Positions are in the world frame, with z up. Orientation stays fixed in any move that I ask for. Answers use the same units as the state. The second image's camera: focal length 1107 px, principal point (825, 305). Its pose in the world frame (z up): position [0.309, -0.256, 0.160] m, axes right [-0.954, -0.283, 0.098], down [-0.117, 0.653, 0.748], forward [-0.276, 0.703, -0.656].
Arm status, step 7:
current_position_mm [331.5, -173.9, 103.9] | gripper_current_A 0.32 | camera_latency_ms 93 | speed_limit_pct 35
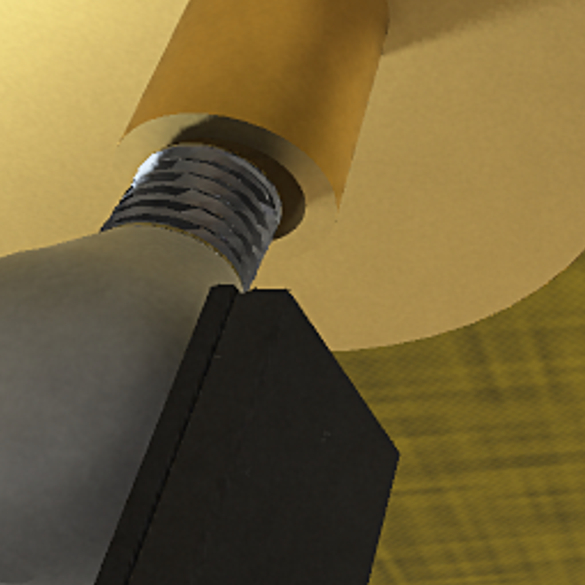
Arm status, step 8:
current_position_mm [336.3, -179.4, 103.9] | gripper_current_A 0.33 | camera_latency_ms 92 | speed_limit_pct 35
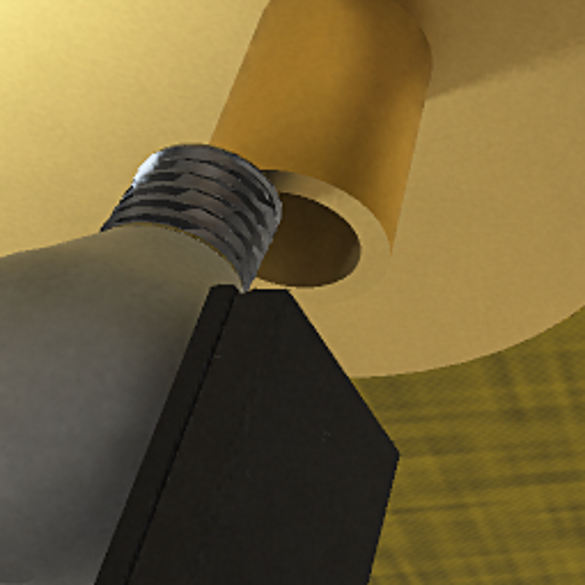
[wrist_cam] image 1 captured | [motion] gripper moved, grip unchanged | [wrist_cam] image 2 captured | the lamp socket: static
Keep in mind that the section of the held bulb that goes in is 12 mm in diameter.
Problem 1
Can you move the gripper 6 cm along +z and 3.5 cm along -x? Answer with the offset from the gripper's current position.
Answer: [-35.0, 0.0, 60.0]
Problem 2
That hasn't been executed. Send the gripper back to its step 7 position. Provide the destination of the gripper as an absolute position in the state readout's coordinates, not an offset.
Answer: [331.5, -173.9, 103.9]
